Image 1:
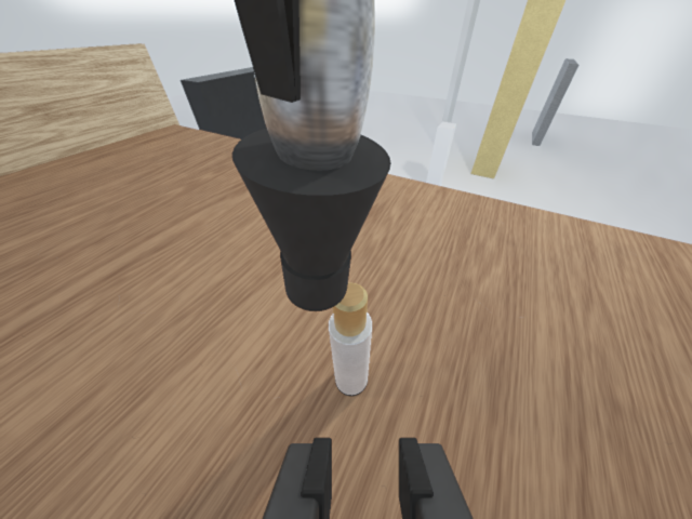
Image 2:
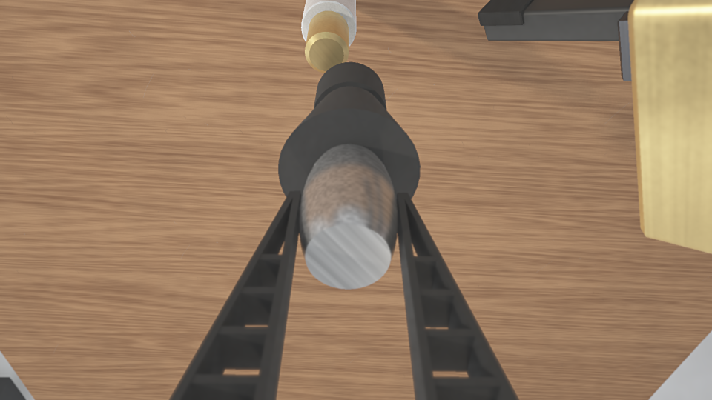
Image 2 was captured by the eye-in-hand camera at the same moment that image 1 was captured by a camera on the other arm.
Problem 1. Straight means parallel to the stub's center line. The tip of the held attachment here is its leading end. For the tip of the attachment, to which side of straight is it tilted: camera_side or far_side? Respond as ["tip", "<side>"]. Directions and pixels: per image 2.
["tip", "far_side"]

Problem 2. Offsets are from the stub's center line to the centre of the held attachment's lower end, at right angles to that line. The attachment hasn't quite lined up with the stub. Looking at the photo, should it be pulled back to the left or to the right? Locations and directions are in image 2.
It should be pulled back to the left.

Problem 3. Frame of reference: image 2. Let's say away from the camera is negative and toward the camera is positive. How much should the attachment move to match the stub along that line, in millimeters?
+11.8 mm

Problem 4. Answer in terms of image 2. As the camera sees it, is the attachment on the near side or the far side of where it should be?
the far side
